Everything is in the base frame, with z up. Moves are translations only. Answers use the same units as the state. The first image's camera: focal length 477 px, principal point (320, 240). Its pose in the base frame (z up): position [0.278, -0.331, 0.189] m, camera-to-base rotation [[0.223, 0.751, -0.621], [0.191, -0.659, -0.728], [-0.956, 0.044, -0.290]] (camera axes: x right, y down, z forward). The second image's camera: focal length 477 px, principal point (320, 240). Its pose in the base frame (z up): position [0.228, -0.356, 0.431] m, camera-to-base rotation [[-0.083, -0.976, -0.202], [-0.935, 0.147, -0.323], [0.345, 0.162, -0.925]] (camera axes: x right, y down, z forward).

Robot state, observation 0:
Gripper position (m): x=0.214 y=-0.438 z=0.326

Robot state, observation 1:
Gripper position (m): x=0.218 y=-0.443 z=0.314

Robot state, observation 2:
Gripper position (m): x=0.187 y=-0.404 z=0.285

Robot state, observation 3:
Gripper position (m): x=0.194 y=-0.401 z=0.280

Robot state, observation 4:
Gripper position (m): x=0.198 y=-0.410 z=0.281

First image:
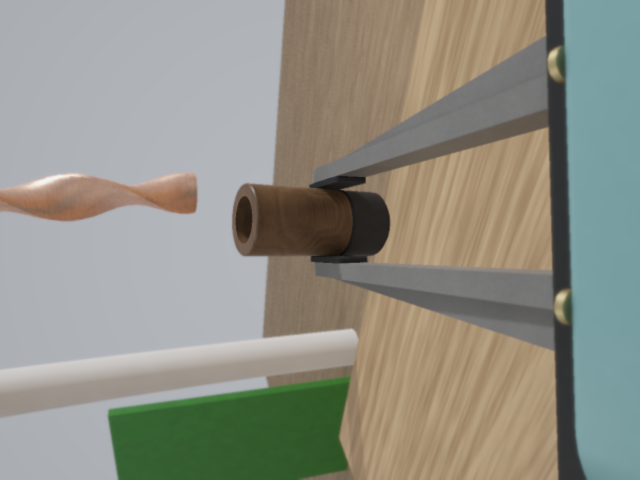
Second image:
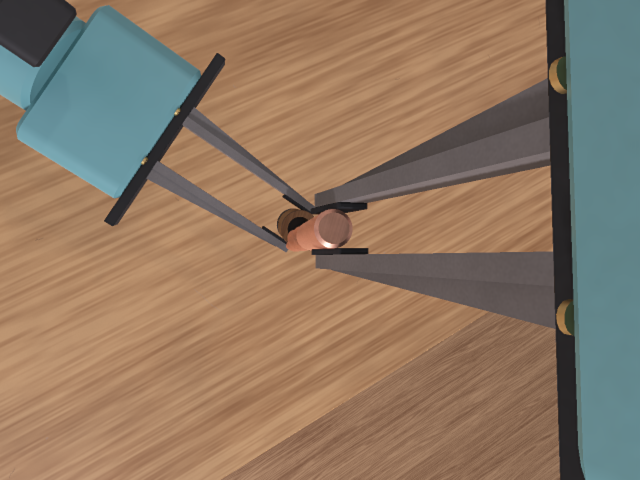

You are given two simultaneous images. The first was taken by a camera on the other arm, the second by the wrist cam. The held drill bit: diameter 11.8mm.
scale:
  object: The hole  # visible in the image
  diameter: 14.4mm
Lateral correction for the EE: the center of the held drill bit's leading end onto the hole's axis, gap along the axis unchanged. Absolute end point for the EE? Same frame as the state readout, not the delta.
x=0.203 y=-0.415 z=0.281
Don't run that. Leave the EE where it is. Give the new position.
x=0.198 y=-0.410 z=0.281
